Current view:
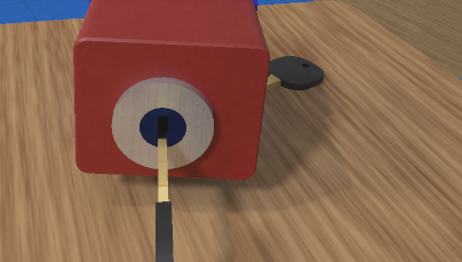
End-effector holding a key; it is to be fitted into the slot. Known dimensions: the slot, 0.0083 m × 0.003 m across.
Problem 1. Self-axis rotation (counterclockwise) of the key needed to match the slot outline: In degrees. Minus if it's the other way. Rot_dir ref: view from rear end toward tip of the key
-3
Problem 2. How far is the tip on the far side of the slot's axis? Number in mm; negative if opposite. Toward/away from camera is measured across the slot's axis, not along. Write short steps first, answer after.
Tip at [162, 142], slot at [162, 127]
Gap along the axis ≈ 2.3 mm
Pushed straight in, it lands at [162, 137]
Its miss has a component of 9.6 px away from the camera
Scale that way ≈ 2.87 px/mm
Offset = 9.6 / 2.87 = 3.3 mm
So: 3.3
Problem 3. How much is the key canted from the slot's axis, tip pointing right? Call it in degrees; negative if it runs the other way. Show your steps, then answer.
Tip at [162, 142]
30 mm back along its center line: [163, 217]
If it were straight, that would be at [158, 218]
The difference has a component of 5.1 px right
At about 4.18 px/mm, that's 5.1 / 4.18 = 1.2 mm
Its rear end leans asin(1.2 / 30) = 2° that way, so its tip points left
So: -2
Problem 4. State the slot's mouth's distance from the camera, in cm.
16.7 cm
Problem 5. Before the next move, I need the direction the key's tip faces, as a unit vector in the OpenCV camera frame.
[-0.05, -0.37, 0.93]
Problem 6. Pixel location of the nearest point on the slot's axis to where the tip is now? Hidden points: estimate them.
[162, 132]
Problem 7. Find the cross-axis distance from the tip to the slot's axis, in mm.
3.3 mm
